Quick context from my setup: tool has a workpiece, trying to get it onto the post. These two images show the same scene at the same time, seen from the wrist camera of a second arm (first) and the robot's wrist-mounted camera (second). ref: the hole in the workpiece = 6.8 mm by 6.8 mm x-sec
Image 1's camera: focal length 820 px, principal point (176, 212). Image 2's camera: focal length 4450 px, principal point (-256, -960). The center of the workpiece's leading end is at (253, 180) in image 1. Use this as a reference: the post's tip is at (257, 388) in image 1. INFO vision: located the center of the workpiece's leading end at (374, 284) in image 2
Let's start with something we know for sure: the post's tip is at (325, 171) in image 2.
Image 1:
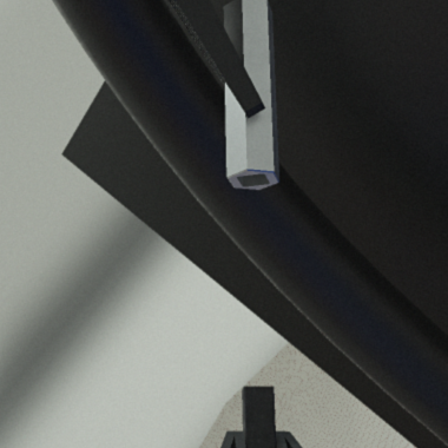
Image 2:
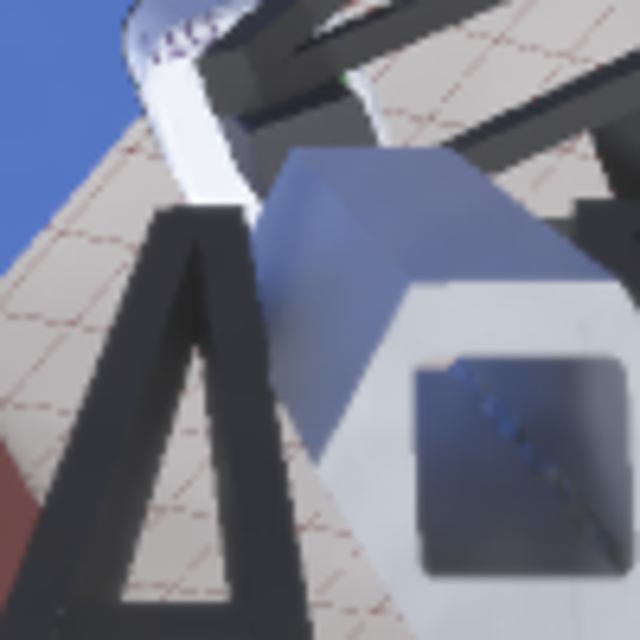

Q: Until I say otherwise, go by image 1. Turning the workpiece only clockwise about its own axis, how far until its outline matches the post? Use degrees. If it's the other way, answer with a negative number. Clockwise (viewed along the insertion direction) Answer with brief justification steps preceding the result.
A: Across its leading end, its midline runs from (230, 183) to (276, 177)
Matched to the post, that would run from (229, 180) to (277, 180)
So it's rolled about 18° clockwise
So: -18

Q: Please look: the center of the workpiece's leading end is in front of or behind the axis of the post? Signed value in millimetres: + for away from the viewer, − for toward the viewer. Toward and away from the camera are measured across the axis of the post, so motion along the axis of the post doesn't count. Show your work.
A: Leading end at (253, 180), post at (257, 388)
Gap along the axis ≈ 48.6 mm
Pushed straight on, it lands at (259, 389)
Its miss has a component of 1.5 px away from the viewer
Scale that way ≈ 0.69 px/mm
Offset = 1.5 / 0.69 = 2.2 mm
So: 2.2

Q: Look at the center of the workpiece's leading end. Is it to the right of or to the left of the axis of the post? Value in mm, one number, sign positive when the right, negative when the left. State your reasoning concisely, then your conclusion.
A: Leading end at (253, 180), post at (257, 388)
Gap along the axis ≈ 48.6 mm
Pushed straight on, it lands at (259, 389)
Its miss has a component of 2.1 px to the right
Scale that way ≈ 4.71 px/mm
Offset = 2.1 / 4.71 = 0.4 mm
So: 0.4

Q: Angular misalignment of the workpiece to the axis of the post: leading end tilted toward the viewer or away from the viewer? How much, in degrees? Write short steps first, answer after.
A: Leading end at (253, 180)
30 mm back along its center line: (249, 68)
If it were straight, that would be at (249, 68)
The difference has a component of 0.0 px away from the viewer
At about 2.06 px/mm, that's 0.0 / 2.06 = 0.0 mm
Its back end leans asin(0.0 / 30) = 0° that way
So: 0 degrees
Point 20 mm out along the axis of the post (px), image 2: (362, 211)
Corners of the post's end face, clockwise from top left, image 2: (247, 133), (361, 92), (404, 209), (290, 250)
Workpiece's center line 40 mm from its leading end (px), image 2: (494, 431)
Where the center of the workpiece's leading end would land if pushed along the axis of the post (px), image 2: (284, 172)
